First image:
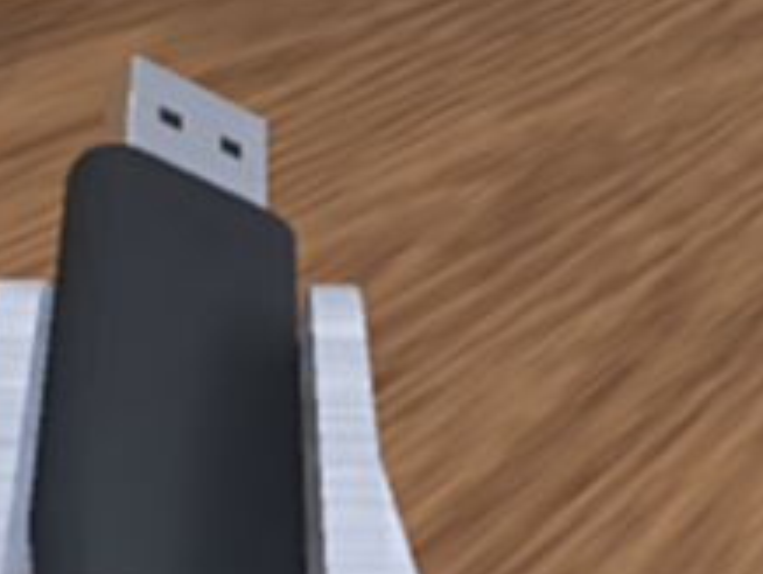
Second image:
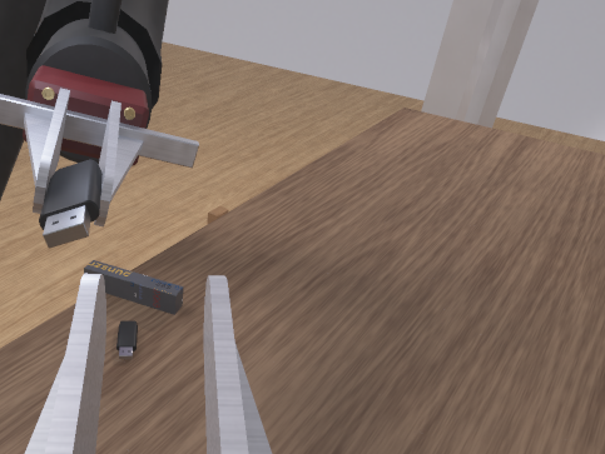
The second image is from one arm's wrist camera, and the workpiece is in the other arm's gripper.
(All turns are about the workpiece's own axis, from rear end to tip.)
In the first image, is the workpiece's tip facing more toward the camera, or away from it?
Away
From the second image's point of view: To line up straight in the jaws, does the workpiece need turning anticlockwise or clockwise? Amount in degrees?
Clockwise, 31 deg
